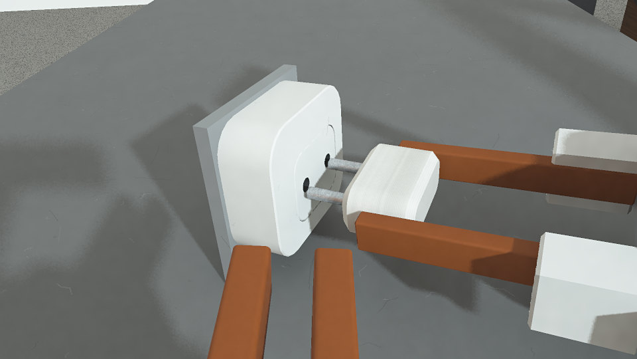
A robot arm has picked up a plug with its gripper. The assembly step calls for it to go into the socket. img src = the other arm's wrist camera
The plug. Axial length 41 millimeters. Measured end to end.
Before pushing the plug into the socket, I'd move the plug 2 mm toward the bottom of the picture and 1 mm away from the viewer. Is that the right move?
Not yet. That move goes the wrong way. Turn the plug 5 degrees clockwise, as seen from its rear end. Move the plug 2 mm toward the top of the picture and 1 mm away from the viewer. Then guide it straight in.
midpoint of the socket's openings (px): [317, 172]
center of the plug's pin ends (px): [319, 177]
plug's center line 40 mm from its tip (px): [425, 197]
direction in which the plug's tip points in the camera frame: [-0.91, -0.17, 0.39]
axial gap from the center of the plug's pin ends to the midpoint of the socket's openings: 1 mm
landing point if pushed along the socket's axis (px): [315, 176]
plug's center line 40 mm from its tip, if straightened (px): [425, 197]
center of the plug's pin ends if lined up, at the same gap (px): [320, 172]
